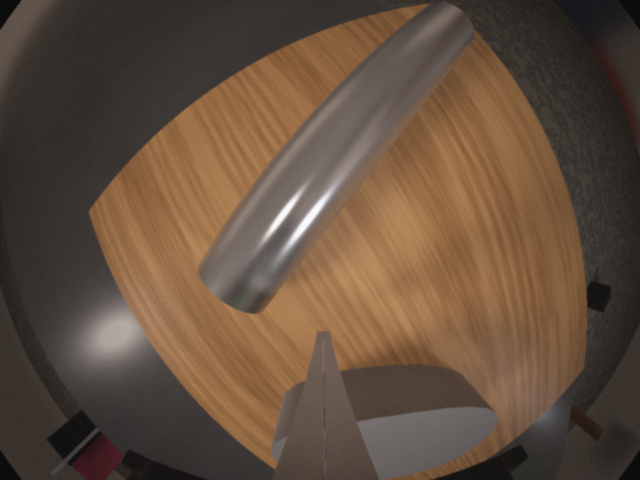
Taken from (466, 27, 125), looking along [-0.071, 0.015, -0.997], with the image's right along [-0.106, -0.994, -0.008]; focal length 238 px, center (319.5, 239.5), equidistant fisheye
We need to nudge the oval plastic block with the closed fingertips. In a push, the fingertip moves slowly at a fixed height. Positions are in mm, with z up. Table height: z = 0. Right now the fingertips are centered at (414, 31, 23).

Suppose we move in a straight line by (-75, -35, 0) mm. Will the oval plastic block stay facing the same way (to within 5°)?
Yes.
